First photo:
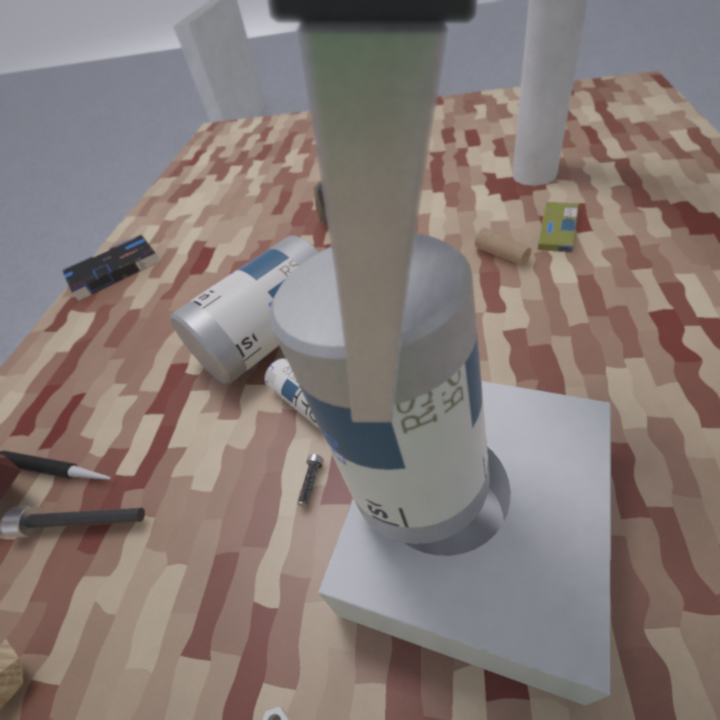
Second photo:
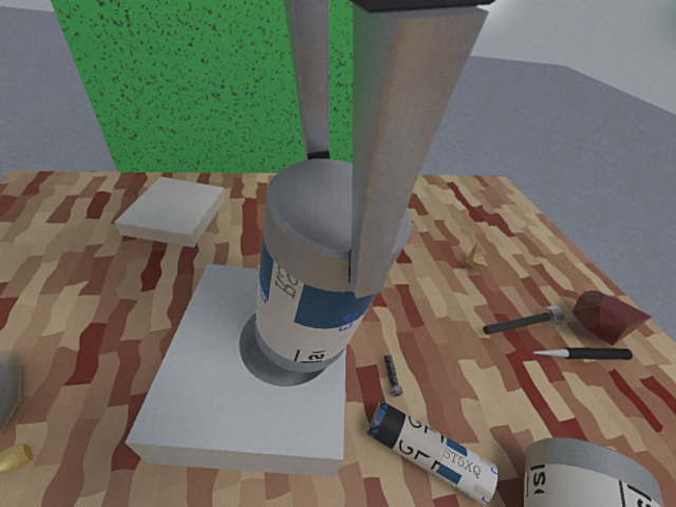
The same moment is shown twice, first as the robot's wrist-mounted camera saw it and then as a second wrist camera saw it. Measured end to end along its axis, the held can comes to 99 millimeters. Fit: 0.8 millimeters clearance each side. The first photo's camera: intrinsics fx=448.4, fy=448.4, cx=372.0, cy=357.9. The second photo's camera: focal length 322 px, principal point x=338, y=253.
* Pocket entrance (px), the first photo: x=440, y=486
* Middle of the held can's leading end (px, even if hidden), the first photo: x=420, y=479
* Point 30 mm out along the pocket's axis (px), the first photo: x=439, y=450
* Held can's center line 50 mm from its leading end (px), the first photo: x=398, y=400
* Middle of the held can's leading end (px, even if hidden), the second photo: x=302, y=327
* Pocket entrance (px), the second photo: x=288, y=339
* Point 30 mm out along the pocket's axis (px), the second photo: x=289, y=310
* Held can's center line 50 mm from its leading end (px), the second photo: x=318, y=277
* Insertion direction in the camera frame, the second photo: [-0.13, 0.71, 0.69]
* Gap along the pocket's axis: 9.5 mm
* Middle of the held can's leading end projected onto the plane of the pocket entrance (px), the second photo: x=301, y=335
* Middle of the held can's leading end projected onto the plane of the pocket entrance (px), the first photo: x=421, y=489
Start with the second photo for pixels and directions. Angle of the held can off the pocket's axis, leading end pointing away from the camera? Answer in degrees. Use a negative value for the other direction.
+4
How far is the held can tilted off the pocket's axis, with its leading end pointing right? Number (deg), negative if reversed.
-6
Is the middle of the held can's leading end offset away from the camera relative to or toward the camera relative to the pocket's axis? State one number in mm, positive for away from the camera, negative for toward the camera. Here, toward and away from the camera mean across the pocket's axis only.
+3.1
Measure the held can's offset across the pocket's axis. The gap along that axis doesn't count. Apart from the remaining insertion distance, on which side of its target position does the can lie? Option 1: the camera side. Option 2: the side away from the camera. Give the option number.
2
